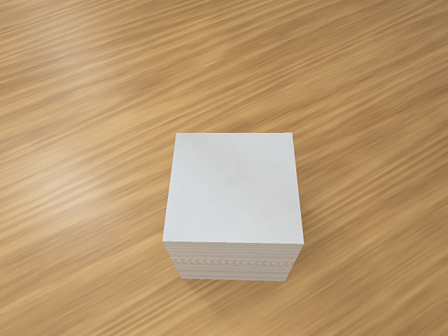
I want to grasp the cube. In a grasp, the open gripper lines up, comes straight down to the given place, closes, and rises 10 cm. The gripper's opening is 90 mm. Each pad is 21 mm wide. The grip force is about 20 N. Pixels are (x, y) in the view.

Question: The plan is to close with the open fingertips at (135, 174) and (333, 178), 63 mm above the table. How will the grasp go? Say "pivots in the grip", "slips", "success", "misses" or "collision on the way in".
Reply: misses
